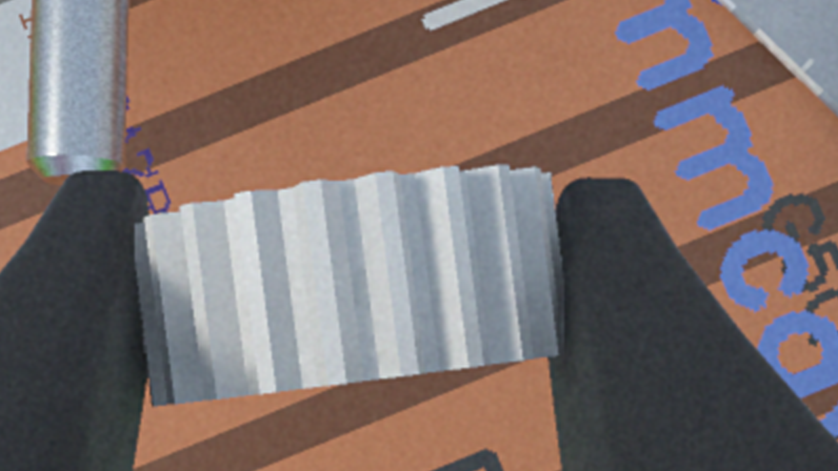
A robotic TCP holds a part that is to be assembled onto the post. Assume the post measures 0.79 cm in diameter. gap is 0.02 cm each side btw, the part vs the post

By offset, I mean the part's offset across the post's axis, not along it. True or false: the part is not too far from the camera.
True
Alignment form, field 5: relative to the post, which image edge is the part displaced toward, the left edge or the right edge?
Right edge
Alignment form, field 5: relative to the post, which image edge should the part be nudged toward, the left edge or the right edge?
Left edge
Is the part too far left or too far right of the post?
right
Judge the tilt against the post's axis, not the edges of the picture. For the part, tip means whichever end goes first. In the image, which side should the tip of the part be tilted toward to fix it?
Right
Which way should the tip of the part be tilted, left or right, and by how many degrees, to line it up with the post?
Right, 8 degrees
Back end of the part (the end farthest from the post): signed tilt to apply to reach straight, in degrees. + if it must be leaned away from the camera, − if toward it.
-3°
